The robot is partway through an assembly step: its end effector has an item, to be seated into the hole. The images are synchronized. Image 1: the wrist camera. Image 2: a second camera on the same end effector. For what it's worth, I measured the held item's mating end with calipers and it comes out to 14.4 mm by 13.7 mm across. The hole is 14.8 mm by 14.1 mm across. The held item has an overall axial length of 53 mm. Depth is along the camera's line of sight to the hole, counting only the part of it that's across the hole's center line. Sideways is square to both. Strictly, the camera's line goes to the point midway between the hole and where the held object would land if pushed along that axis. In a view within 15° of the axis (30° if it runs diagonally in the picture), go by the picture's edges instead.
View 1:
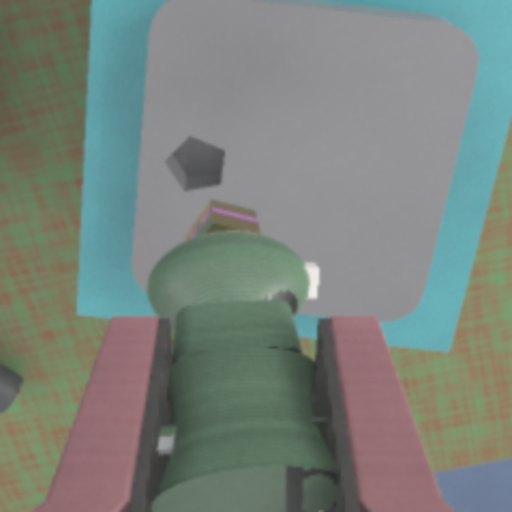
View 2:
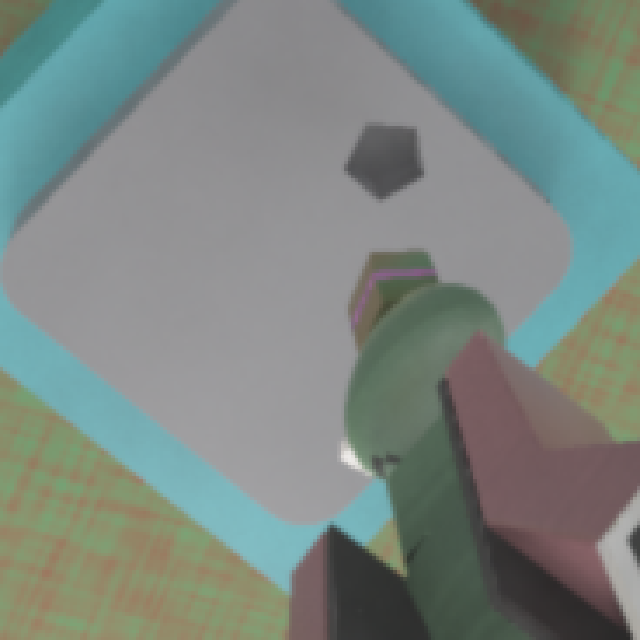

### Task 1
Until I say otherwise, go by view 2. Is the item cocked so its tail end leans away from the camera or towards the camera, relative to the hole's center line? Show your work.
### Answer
Leading end at (394, 283)
30 mm back along its center line: (452, 472)
If it were straight, that would be at (452, 444)
The difference has a component of 27.5 px away from the camera
At about 7.69 px/mm, that's 27.5 / 7.69 = 3.6 mm
Its tail end leans asin(3.6 / 30) = 7° that way, so its leading end points towards the camera
Answer: Away
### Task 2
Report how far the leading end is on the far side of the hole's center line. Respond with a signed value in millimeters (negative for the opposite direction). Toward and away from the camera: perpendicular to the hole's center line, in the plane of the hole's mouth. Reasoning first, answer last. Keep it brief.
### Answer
View 2: leading end at (394, 283), hole at (386, 159)
View 1: leading end at (223, 229), hole at (196, 165)
Let g be the gap along the axis, d the offset away from view 2's camera, and s the offset to the right in view 2
s ≈ -6.2 mm
In view 2 it looks 15.8 mm out along the axis: 0.49 g + 0.87 d + 0.03 s = 15.8
In view 1 it looks 11.3 mm out along the axis: 0.48 g - 0.82 d - 0.32 s = 11.3
Solving: g = 25.9 mm, d = 3.8 mm
Answer: 3.8
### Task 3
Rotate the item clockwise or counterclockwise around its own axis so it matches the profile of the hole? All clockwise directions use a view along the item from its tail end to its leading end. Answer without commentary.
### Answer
Clockwise
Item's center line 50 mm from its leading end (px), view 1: (250, 468)
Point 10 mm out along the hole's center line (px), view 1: (193, 187)
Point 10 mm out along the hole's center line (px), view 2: (399, 189)
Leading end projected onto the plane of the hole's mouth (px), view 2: (361, 192)
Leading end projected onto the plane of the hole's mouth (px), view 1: (227, 165)
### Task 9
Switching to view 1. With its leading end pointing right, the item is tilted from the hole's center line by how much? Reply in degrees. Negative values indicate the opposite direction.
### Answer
-5
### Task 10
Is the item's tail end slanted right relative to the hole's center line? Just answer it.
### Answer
Yes
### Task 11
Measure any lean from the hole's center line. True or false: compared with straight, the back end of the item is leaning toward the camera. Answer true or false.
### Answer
true
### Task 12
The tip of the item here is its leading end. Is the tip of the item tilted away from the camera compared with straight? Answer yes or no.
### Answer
yes
